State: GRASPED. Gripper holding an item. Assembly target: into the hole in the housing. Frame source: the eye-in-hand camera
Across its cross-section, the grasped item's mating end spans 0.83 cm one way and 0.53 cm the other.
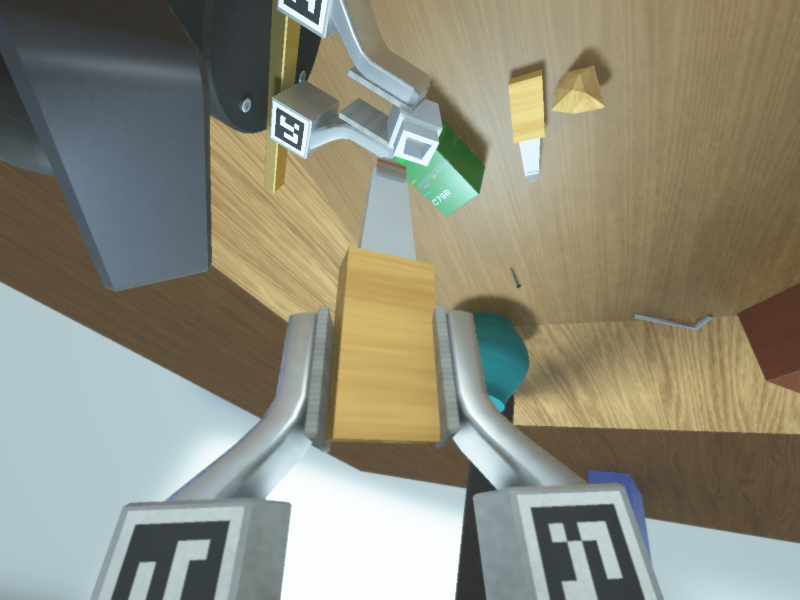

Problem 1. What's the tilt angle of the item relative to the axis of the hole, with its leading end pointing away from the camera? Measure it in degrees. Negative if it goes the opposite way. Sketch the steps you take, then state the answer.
If it were straight, the item would be seen about 35° from end-on
It's seen about 41° from end-on
Its rear end leans 41 - 35 = 6° away from the camera, so its leading end points toward the camera
So: -6

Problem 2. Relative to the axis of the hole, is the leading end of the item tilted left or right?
Right

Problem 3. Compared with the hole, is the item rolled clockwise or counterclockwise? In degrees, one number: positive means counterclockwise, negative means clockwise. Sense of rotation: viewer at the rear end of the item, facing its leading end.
0

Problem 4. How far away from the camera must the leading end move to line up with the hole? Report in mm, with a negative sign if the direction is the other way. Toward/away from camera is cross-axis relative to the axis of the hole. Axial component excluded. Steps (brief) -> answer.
Leading end at [389, 161], hole at [416, 149]
Gap along the axis ≈ 20.9 mm
Pushed straight in, it lands at [387, 121]
Its miss has a component of 30.3 px toward the camera
Scale that way ≈ 2.89 px/mm
Offset = 30.3 / 2.89 = 10.5 mm
So: 10.5

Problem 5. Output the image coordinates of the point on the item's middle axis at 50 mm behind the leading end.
[384, 325]

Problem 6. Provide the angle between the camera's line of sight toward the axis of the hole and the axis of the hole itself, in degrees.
33°

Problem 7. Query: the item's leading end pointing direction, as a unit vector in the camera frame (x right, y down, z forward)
[0.01, -0.90, 0.44]

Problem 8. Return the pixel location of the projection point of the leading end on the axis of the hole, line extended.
[420, 189]
